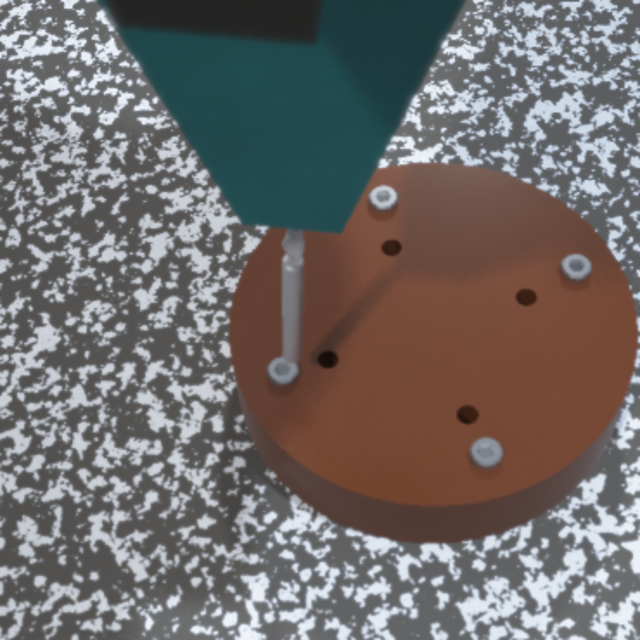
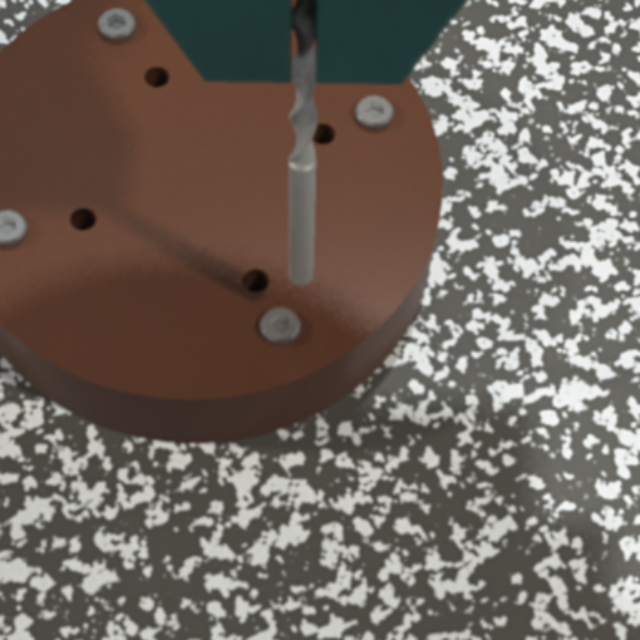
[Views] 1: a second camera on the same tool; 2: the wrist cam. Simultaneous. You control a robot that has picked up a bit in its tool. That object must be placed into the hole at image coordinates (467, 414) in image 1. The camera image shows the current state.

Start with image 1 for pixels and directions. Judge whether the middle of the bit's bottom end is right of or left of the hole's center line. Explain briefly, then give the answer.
Lower end at [292, 355], hole at [467, 414]
Gap along the axis ≈ 10.1 mm
Pushed straight in, it lands at [296, 388]
Its miss has a component of 170.8 px left
Scale that way ≈ 6.02 px/mm
Offset = 170.8 / 6.02 = 28.4 mm
So: left
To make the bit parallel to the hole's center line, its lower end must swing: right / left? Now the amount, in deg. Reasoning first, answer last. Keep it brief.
Lower end at [292, 355]
30 mm back along its center line: [292, 238]
If it were straight, that would be at [277, 240]
The difference has a component of 14.8 px right
At about 7.19 px/mm, that's 14.8 / 7.19 = 2.1 mm
Its back end leans asin(2.1 / 30) = 4° that way, so its lower end points left
So: right, 4 deg
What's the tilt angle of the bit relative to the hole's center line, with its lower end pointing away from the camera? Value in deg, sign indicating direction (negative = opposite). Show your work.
Lower end at [292, 355]
30 mm back along its center line: [292, 238]
If it were straight, that would be at [277, 240]
The difference has a component of 2.4 px away from the camera
At about 5.83 px/mm, that's 2.4 / 5.83 = 0.4 mm
Its back end leans asin(0.4 / 30) = 1° that way, so its lower end points towards the camera
So: -1
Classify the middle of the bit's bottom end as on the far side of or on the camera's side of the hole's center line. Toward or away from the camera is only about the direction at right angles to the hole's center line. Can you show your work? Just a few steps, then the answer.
Image 1: lower end at [292, 355], hole at [467, 414]
Image 2: lower end at [301, 276], hole at [322, 133]
Let g be the gap along the axis, d the offset away from image 1's camera, and s the offset to the right in image 1
s ≈ -28.3 mm
In image 1 it looks 6.2 mm out along the axis: 0.49 g + 0.86 d + 0.12 s = 6.2
In image 2 it looks -18.2 mm out along the axis: 0.56 g - 0.11 d + 0.82 s = -18.2
Solving: g = 10.0 mm, d = 5.5 mm
So: far side
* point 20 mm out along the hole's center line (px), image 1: [475, 349]
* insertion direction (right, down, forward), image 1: [0.04, 0.45, 0.89]
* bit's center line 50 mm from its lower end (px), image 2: [303, 6]
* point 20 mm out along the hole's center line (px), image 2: [328, 47]
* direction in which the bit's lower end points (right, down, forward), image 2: [-0.03, 0.46, 0.89]
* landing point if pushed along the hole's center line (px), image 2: [299, 312]
